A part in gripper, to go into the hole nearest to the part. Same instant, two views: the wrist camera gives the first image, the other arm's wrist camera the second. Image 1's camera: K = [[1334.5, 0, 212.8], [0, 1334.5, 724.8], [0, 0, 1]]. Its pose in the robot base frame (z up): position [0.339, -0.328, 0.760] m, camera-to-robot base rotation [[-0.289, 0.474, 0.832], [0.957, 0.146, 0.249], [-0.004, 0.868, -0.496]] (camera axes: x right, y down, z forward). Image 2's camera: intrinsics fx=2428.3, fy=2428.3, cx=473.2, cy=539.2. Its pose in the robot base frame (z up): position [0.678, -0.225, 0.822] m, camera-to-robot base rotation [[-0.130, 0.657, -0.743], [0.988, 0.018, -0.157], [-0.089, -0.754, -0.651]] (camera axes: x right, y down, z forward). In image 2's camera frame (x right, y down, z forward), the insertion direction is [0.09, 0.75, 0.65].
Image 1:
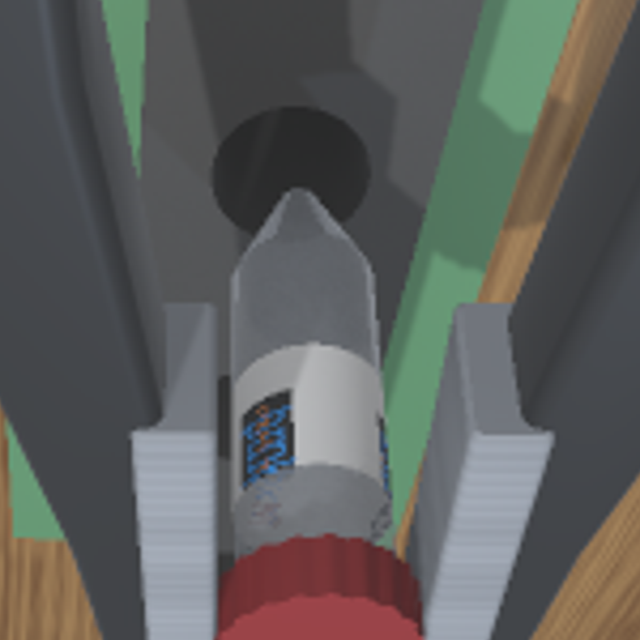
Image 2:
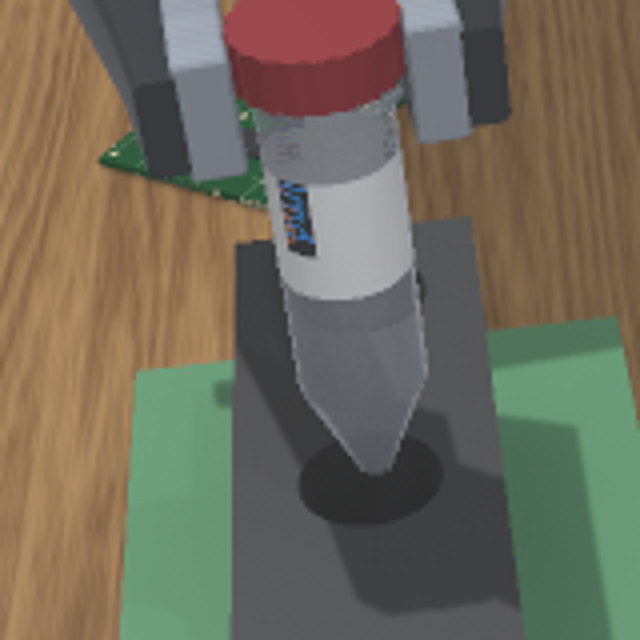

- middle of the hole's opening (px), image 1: [290, 177]
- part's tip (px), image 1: [298, 202]
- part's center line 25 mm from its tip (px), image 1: [305, 354]
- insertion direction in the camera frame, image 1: [0.00, -0.87, 0.50]
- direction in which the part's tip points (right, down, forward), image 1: [0.00, -0.87, 0.50]
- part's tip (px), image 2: [376, 464]
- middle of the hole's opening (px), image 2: [370, 478]
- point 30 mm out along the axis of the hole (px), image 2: [342, 290]
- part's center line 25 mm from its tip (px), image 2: [353, 307]
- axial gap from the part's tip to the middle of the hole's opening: 3 mm
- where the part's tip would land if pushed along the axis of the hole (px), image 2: [378, 482]
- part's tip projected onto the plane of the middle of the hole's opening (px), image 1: [297, 185]
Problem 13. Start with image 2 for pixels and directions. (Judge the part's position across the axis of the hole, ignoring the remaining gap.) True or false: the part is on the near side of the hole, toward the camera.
True
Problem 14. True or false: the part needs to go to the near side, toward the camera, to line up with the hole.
False
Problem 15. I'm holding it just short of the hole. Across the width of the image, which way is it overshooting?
To the right.
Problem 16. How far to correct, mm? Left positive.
1 mm
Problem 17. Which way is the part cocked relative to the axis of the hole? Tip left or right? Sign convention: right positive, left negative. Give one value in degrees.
0
